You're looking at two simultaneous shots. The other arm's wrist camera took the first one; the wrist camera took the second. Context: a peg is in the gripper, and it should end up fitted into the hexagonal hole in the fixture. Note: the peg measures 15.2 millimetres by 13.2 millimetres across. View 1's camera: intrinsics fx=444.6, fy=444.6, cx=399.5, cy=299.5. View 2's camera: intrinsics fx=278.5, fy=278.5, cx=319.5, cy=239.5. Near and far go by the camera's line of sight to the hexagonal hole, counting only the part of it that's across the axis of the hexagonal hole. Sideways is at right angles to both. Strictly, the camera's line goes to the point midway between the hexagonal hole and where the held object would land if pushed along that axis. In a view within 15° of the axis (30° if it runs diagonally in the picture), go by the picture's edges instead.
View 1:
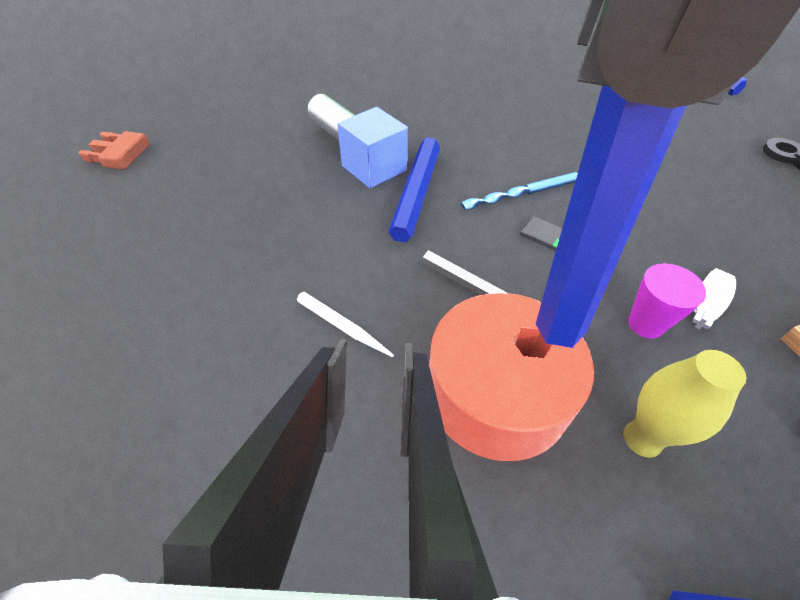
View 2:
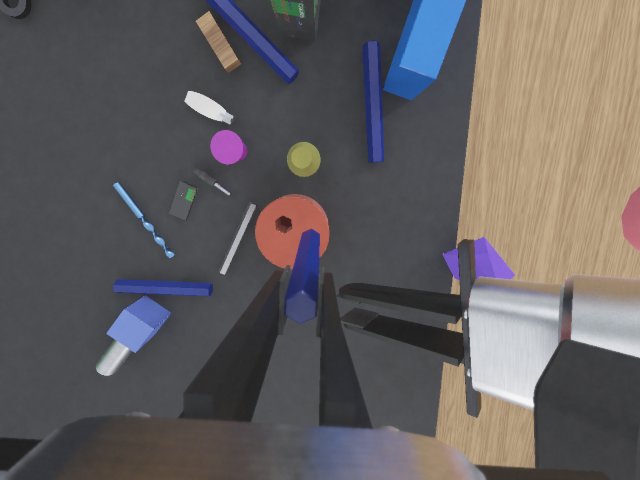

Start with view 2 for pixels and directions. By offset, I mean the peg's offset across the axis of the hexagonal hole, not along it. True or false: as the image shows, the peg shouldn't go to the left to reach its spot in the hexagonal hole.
False
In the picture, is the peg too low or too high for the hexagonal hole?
It's too low in the picture.
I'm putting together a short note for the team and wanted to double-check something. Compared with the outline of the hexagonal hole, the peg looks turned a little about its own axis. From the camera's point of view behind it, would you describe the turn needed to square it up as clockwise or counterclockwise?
Counterclockwise
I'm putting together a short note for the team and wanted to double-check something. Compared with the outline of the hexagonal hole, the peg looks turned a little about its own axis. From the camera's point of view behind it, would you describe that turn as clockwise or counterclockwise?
Clockwise
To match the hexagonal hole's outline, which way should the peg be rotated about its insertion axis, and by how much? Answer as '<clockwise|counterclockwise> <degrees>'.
counterclockwise 9
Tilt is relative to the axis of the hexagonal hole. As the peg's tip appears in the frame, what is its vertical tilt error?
Tip tilted up
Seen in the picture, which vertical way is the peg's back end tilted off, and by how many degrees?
Down, 4°
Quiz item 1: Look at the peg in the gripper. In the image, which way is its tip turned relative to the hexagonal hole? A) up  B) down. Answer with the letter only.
A
